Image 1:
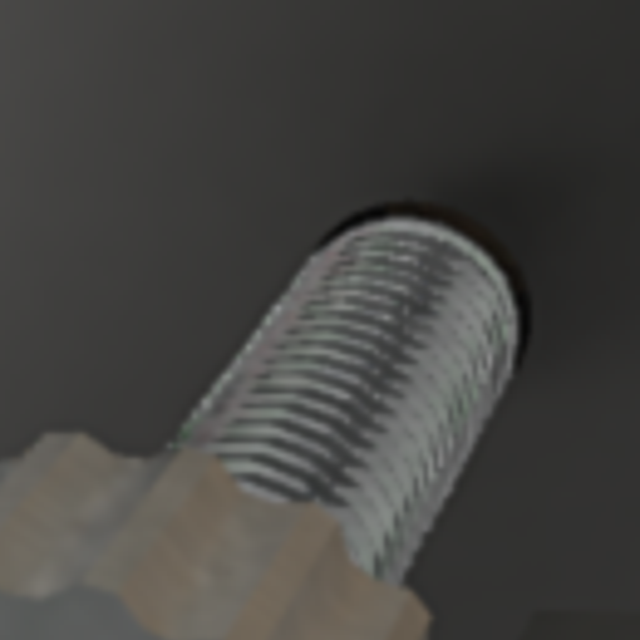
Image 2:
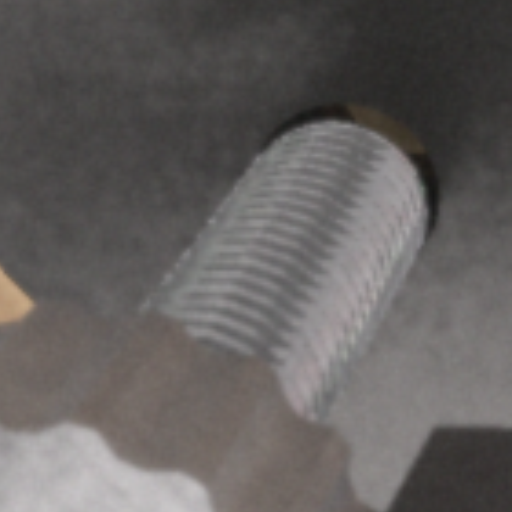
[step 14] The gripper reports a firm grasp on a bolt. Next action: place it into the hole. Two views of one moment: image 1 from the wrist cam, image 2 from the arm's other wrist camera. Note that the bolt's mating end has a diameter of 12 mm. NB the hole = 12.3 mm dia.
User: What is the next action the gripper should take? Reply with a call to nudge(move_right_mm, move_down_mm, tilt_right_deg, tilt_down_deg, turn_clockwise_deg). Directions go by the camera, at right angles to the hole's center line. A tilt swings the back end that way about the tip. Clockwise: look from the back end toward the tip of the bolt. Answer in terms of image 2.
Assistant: nudge(0.0, -0.1, 0, 0, 0)

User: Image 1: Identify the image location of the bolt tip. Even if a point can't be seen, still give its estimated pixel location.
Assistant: (408, 321)

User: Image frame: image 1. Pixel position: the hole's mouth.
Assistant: (415, 310)

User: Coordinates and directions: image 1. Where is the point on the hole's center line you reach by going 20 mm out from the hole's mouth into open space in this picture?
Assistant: (318, 459)

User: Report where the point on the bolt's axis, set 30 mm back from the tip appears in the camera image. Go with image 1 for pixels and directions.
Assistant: (251, 565)

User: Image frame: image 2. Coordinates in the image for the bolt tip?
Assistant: (338, 203)

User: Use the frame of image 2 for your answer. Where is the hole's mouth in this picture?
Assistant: (346, 193)

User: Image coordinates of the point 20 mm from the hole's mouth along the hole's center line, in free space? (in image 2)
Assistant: (268, 315)

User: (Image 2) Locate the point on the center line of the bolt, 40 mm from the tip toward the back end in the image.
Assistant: (153, 489)

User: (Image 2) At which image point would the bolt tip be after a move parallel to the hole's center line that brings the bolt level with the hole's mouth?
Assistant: (345, 193)

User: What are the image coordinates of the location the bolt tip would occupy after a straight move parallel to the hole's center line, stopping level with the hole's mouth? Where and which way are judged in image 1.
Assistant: (416, 309)
